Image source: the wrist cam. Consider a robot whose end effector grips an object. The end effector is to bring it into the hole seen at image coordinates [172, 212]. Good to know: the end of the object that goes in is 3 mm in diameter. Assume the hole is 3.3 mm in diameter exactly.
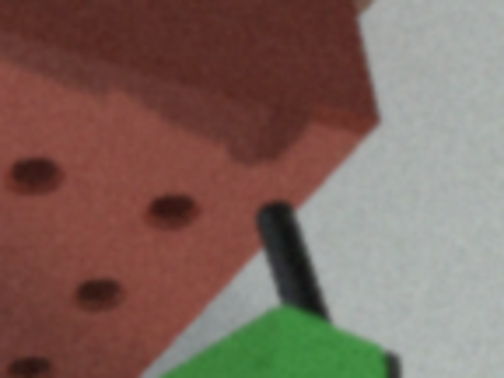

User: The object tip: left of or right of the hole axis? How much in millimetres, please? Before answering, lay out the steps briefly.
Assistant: Tip at [273, 213], hole at [172, 212]
Gap along the axis ≈ 3.2 mm
Pushed straight in, it lands at [267, 173]
Its miss has a component of 99.7 px right
Scale that way ≈ 14.13 px/mm
Offset = 99.7 / 14.13 = 7.1 mm
So: Right, 7.1 mm

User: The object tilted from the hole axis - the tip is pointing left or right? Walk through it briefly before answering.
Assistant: Tip at [273, 213]
10 mm back along its center line: [314, 336]
If it were straight, that would be at [294, 346]
The difference has a component of 21.1 px right
At about 15.52 px/mm, that's 21.1 / 15.52 = 1.4 mm
Its rear end leans asin(1.4 / 10) = 8° that way, so its tip points left
So: Left

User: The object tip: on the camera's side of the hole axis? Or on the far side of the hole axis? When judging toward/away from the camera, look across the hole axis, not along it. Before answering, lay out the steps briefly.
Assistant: Tip at [273, 213], hole at [172, 212]
Gap along the axis ≈ 3.2 mm
Pushed straight in, it lands at [267, 173]
Its miss has a component of 24.7 px towards the camera
Scale that way ≈ 8.45 px/mm
Offset = 24.7 / 8.45 = 2.9 mm
So: Camera's side

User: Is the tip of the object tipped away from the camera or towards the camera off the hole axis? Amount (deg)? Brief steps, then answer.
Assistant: Tip at [273, 213]
10 mm back along its center line: [314, 336]
If it were straight, that would be at [294, 346]
The difference has a component of 5.8 px towards the camera
At about 8.45 px/mm, that's 5.8 / 8.45 = 0.7 mm
Its rear end leans asin(0.7 / 10) = 4° that way, so its tip points away from the camera
So: Away, 4°

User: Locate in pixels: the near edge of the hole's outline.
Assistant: [169, 198]

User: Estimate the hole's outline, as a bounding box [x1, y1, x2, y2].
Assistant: [149, 198, 194, 226]

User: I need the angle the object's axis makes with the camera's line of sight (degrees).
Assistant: 53°

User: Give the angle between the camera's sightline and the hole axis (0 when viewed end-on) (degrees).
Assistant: 56°
